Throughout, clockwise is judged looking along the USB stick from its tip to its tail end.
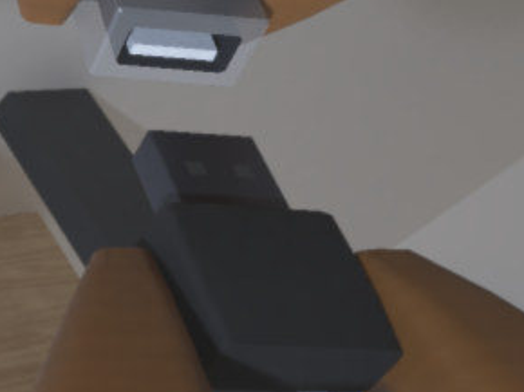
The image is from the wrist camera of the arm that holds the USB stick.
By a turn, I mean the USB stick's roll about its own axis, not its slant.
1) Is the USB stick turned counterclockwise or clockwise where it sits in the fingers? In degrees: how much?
counterclockwise, 10 deg
